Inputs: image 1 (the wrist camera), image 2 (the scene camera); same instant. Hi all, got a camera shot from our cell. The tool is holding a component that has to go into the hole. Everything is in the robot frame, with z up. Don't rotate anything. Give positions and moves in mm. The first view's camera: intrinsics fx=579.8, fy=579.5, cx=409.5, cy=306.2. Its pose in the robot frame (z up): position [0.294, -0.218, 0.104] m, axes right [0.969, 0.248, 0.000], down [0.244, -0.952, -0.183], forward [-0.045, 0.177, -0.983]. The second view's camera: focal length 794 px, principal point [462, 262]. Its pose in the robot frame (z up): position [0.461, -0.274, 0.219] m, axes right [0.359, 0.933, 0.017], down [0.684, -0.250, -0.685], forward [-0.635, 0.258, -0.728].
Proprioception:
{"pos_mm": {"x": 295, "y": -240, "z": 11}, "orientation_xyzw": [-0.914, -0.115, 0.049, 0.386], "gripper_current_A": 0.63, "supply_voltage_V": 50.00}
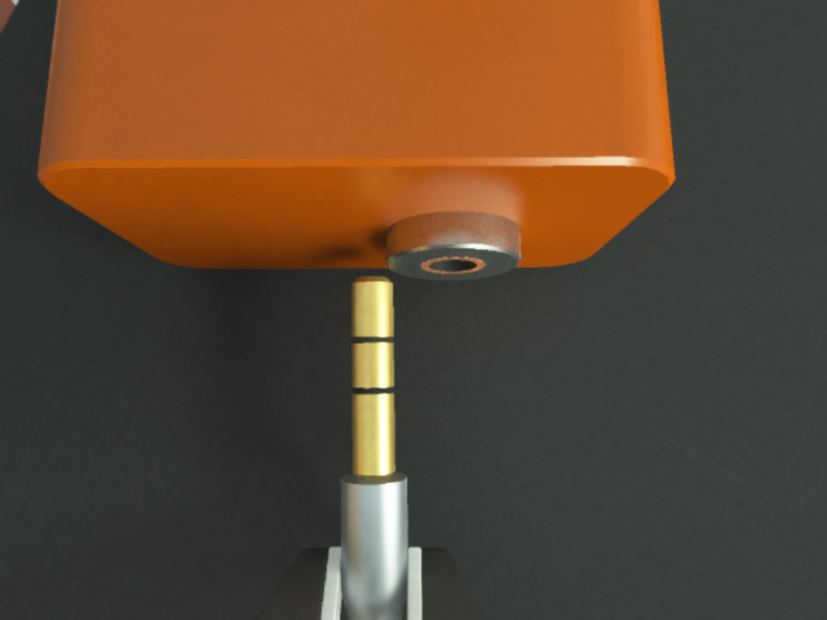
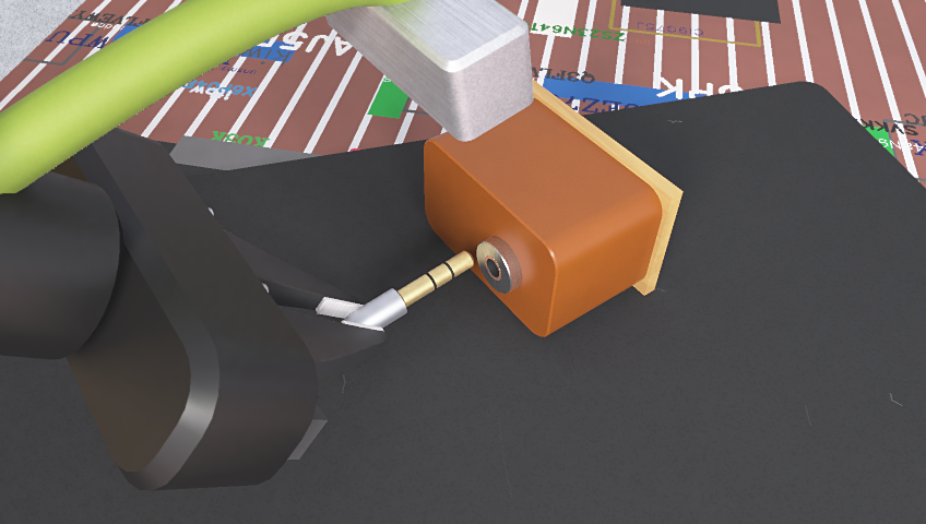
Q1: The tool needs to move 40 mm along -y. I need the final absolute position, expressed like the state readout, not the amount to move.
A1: {"x": 295, "y": -280, "z": 11}

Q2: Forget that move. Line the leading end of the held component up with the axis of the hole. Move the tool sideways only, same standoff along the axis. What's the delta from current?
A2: {"x": 12, "y": 3, "z": 5}
